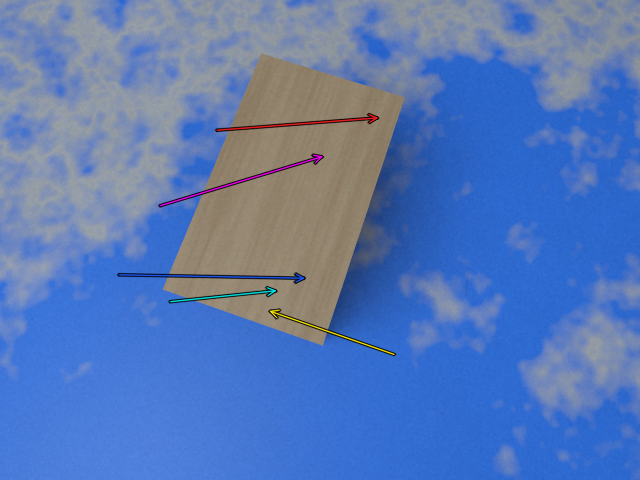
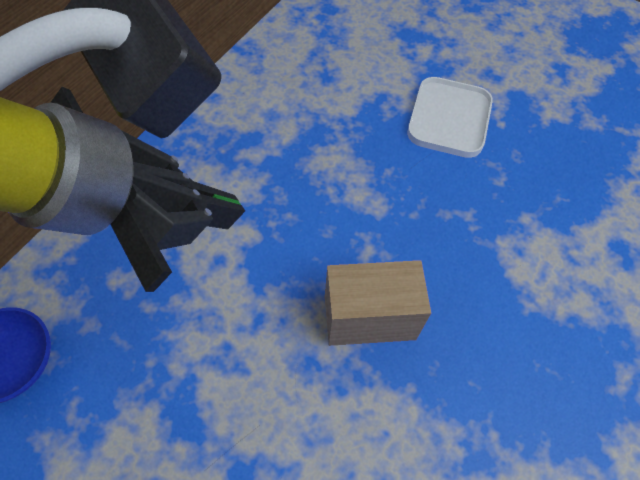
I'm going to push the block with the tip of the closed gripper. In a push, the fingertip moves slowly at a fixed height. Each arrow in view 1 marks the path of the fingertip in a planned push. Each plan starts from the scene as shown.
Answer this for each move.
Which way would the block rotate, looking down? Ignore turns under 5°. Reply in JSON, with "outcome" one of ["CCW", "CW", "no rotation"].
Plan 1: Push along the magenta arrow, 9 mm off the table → {"outcome": "CW"}
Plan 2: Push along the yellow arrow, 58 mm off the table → {"outcome": "CW"}
